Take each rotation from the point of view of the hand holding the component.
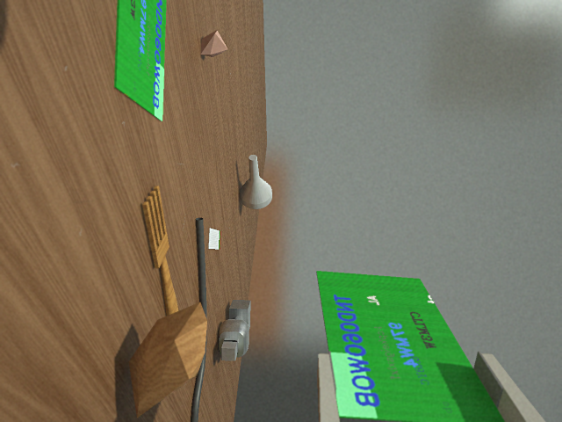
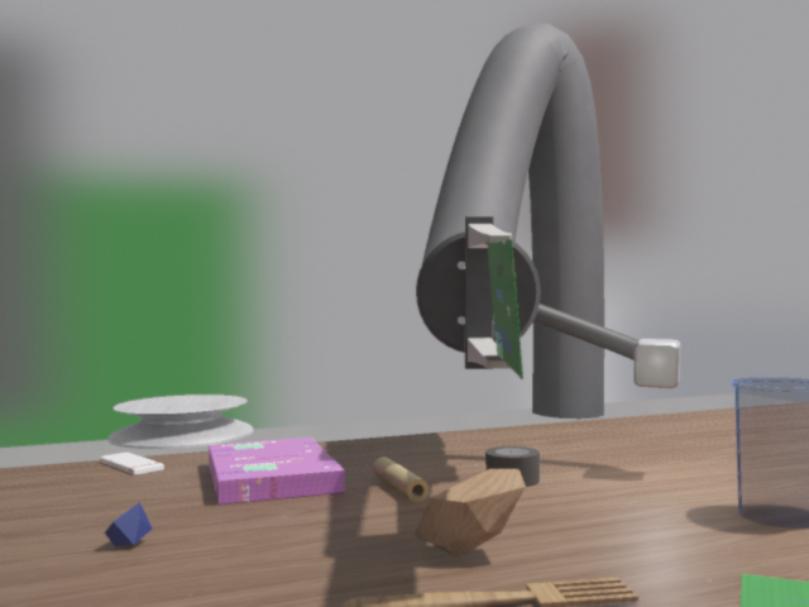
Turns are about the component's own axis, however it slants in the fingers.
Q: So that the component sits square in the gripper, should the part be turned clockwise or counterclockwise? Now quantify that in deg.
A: 5.1° counterclockwise
